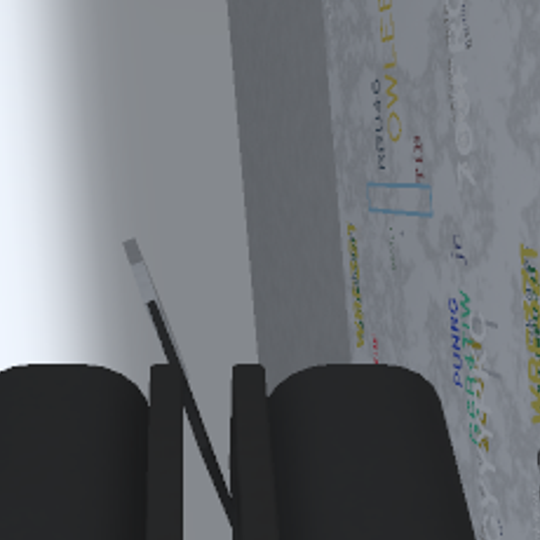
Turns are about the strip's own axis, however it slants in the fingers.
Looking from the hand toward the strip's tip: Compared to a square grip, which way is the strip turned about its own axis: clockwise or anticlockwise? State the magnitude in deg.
anticlockwise, 18 deg
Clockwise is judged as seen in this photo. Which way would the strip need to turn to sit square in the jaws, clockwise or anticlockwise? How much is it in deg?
clockwise, 18 deg
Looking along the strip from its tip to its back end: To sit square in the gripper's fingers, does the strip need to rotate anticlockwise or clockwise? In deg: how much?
anticlockwise, 18 deg
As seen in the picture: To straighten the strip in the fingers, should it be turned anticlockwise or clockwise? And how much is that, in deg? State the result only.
clockwise, 18 deg
